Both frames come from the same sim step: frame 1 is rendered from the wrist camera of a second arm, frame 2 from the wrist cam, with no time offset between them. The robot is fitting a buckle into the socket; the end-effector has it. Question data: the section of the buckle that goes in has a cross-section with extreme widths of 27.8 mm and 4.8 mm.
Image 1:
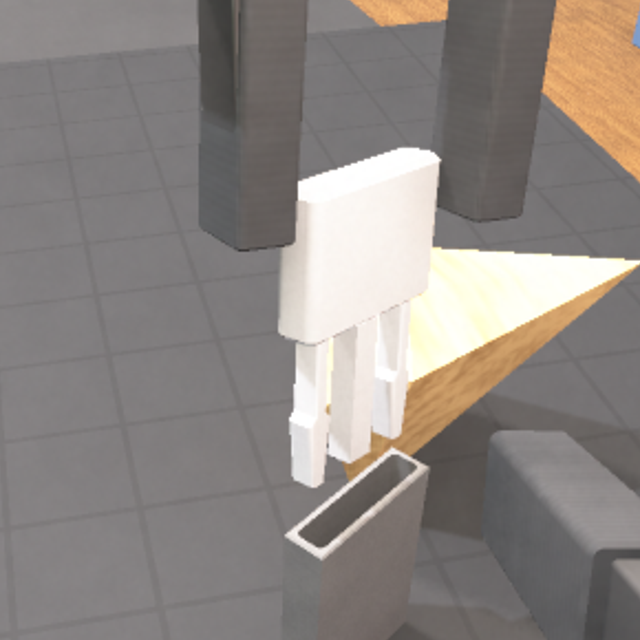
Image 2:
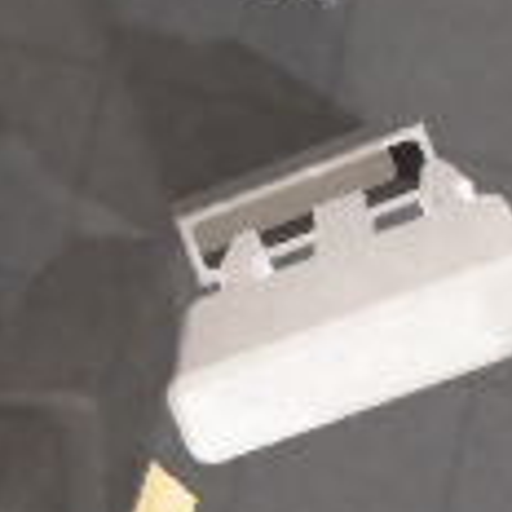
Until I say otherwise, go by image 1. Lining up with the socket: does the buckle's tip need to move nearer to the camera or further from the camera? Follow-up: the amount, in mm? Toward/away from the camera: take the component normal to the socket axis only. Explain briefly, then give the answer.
Tip at (348, 455), socket at (359, 499)
Gap along the axis ≈ 10.8 mm
Pushed straight in, it lands at (344, 499)
Its miss has a component of 2.0 px nearer to the camera
Scale that way ≈ 3.84 px/mm
Offset = 2.0 / 3.84 = 0.5 mm
=> 0.5 mm further
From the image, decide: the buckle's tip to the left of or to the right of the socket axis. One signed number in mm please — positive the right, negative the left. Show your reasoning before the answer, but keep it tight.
Tip at (348, 455), socket at (359, 499)
Gap along the axis ≈ 10.8 mm
Pushed straight in, it lands at (344, 499)
Its miss has a component of 14.4 px to the left
Scale that way ≈ 5.55 px/mm
Offset = 14.4 / 5.55 = 2.6 mm
=> -2.6
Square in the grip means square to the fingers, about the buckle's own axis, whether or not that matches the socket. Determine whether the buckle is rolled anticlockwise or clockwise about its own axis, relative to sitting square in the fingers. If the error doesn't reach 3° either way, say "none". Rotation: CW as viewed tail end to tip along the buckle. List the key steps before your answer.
Across its tip, its midline runs from (337, 450) to (359, 460)
Square in the fingers, that would run from (341, 449) to (356, 461)
So it's rolled about 21° anticlockwise
=> Anticlockwise
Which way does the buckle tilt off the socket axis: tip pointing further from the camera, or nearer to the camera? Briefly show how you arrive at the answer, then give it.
If it were straight, the buckle would be seen about 48° from end-on
It's seen about 60° from end-on
Its tail end leans 60 - 48 = 12° further from the camera, so its tip points nearer to the camera
=> Nearer
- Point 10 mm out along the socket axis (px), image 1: (363, 458)
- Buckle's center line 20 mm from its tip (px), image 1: (354, 350)
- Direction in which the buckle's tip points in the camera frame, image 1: [0.02, 0.86, 0.51]
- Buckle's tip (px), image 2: (344, 217)
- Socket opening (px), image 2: (312, 204)
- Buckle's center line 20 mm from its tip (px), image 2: (351, 264)
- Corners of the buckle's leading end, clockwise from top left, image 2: (231, 236), (443, 157), (458, 197), (247, 275)
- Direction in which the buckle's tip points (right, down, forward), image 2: [-0.03, -0.28, 0.96]
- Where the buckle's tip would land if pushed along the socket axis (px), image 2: (333, 212)
